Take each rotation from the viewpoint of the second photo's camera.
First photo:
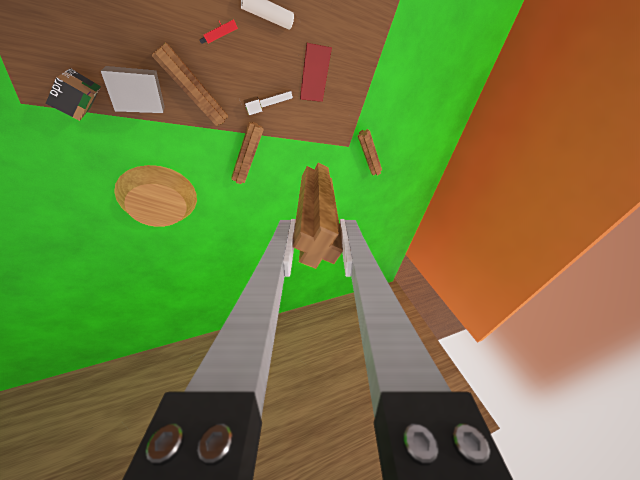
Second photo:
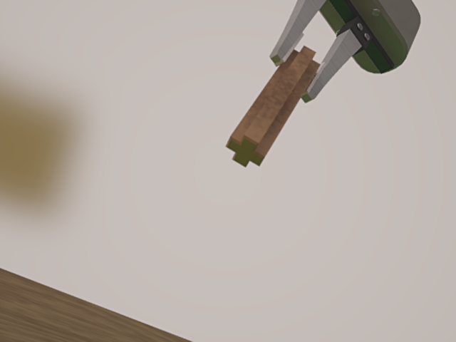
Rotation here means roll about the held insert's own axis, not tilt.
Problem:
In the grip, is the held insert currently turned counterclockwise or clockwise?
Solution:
counterclockwise
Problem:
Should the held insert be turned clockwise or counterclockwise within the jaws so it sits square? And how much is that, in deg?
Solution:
clockwise, 27 deg
